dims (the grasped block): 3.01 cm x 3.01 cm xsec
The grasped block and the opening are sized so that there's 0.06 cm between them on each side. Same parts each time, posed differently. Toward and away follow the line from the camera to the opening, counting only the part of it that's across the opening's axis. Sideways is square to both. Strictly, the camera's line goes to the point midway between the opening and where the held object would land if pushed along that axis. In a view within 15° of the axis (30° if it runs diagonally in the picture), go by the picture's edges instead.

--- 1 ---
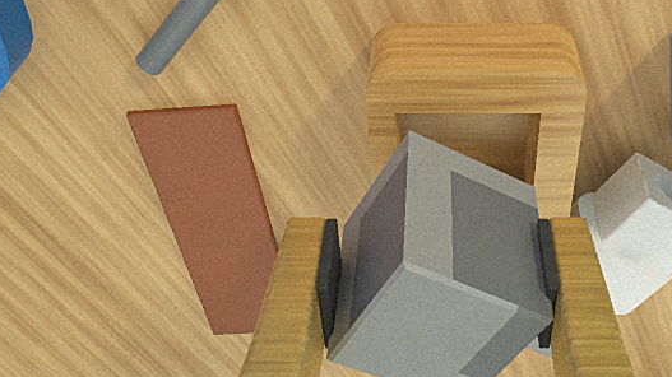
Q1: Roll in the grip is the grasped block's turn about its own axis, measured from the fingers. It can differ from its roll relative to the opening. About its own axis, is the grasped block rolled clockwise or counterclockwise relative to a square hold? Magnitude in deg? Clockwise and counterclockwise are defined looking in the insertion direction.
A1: clockwise, 30°
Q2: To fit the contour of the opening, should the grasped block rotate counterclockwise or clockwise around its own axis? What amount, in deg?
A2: counterclockwise, 30°
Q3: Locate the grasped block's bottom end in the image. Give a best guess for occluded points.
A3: [437, 204]

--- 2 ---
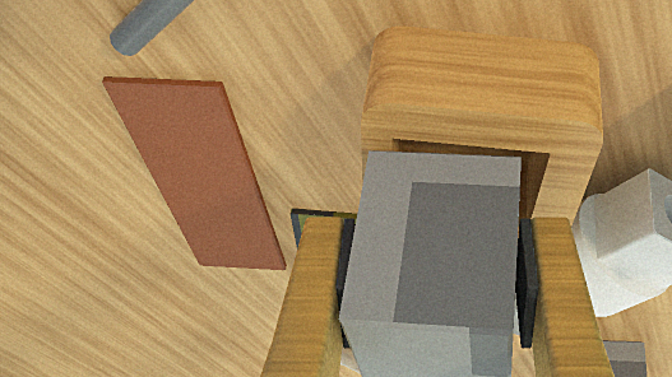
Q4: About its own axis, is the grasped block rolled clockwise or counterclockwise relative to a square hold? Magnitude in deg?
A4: counterclockwise, 4°
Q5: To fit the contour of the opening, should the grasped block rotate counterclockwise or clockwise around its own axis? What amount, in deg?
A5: clockwise, 7°
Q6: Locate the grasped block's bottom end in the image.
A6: [448, 192]

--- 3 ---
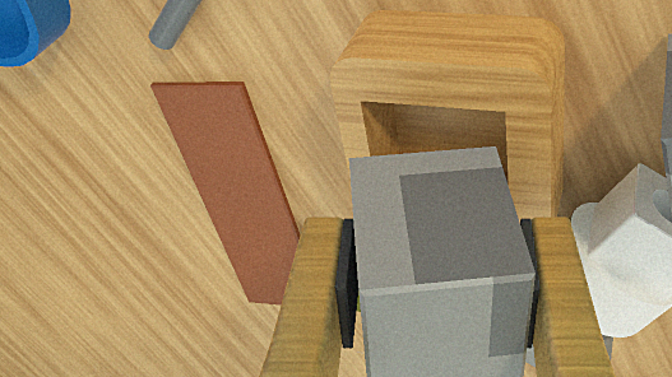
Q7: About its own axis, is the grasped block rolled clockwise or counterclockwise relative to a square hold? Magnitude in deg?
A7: 0°
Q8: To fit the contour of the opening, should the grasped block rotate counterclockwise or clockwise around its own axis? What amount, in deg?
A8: counterclockwise, 5°
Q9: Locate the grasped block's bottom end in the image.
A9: [423, 204]

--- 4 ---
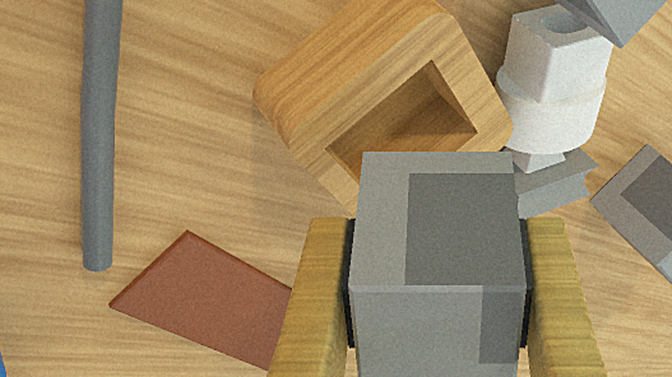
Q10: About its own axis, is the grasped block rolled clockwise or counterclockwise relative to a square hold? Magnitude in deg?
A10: 0°
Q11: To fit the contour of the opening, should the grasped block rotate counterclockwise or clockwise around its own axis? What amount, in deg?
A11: counterclockwise, 27°
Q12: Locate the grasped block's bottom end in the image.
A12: [437, 203]

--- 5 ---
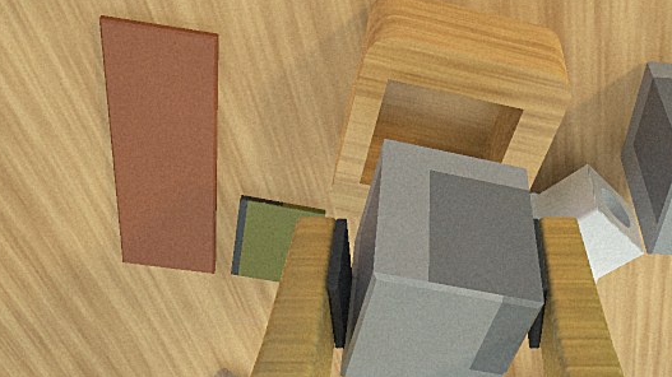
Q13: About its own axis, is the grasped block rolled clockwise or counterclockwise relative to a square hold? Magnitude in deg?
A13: clockwise, 15°
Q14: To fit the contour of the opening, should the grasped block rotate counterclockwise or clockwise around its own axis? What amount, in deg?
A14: 0°
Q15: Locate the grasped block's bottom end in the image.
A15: [437, 203]
